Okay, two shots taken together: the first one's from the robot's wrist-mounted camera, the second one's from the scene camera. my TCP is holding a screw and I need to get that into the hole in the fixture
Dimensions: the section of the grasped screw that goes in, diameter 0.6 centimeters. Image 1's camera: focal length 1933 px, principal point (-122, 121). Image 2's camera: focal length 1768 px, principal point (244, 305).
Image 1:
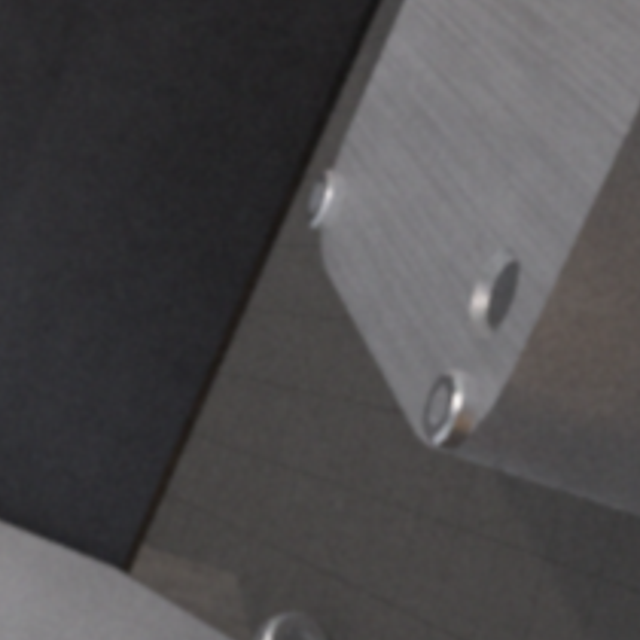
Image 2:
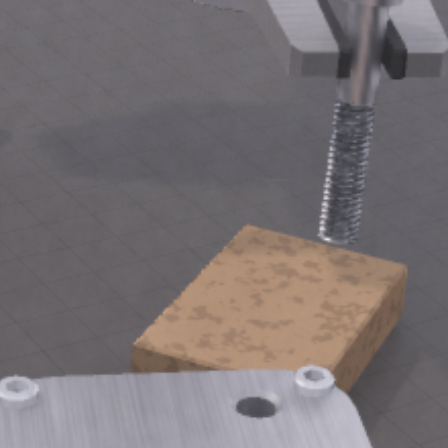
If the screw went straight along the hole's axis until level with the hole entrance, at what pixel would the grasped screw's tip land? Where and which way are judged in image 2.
(320, 396)

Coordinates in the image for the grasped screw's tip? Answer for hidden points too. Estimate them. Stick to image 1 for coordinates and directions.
(142, 302)

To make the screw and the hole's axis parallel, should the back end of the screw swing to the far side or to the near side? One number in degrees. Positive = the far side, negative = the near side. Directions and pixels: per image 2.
-8

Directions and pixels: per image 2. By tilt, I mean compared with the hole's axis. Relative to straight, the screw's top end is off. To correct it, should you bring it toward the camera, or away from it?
toward

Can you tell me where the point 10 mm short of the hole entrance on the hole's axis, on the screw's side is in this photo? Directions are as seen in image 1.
(386, 256)

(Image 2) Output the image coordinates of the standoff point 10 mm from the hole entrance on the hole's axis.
(261, 348)

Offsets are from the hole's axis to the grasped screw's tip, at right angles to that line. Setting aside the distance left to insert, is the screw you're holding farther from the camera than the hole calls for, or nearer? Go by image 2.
Farther

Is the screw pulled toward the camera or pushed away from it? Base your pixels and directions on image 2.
pushed

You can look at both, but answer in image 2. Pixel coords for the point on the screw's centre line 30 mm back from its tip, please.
(363, 41)

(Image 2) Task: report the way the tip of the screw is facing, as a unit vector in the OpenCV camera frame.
[-0.10, 0.92, 0.37]

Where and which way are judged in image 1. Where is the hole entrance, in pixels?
(494, 292)

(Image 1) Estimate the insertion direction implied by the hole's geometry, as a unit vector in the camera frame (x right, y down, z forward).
[0.95, 0.31, 0.08]

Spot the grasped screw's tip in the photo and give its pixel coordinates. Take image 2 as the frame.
(337, 238)

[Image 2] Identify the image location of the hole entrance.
(256, 403)

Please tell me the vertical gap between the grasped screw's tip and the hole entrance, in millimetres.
28.4 mm

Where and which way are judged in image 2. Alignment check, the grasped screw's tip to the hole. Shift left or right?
Left

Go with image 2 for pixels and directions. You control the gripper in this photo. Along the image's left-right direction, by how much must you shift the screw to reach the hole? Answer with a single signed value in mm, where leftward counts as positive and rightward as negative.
+9.9 mm

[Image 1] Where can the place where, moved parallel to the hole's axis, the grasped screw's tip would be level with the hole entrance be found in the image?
(447, 402)

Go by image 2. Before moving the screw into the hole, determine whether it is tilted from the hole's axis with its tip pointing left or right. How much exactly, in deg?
Left, 1°

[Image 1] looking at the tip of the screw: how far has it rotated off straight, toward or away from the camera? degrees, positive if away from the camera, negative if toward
+6°

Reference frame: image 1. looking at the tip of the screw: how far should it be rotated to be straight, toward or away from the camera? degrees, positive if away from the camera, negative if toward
-6°
